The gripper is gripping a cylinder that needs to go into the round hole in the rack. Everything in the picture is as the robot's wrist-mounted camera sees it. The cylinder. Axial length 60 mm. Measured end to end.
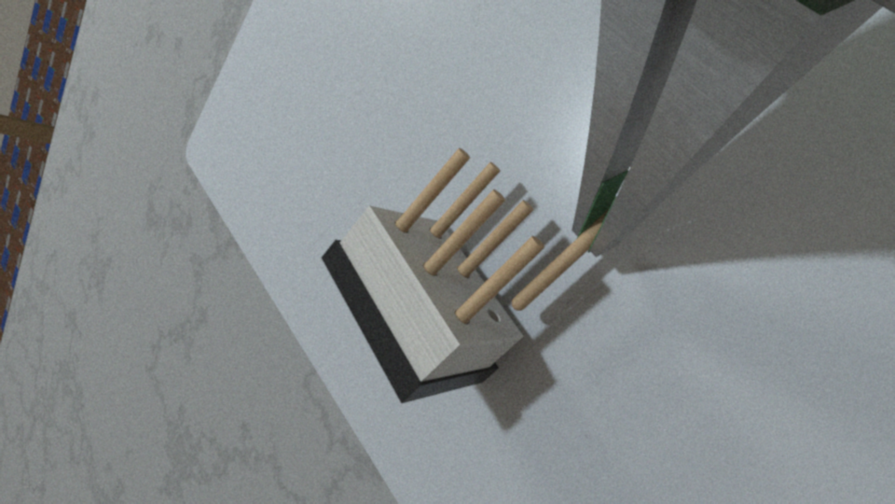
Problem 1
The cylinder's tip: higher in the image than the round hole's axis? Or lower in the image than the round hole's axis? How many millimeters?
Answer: 3.6 mm lower

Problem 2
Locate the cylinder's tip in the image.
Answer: (514, 308)

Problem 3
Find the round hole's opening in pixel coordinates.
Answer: (493, 315)

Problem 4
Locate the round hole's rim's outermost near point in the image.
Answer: (491, 317)

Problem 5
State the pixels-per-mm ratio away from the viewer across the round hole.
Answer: 1.0

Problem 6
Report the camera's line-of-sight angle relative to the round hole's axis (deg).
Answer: 66

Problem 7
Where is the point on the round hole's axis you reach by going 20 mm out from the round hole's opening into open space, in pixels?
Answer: (527, 283)

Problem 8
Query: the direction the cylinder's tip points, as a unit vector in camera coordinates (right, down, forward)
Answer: [-0.63, 0.68, 0.38]

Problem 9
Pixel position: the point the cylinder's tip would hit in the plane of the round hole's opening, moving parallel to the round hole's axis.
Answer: (499, 321)

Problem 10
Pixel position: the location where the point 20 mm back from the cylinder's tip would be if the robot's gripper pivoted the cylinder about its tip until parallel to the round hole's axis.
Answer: (549, 275)
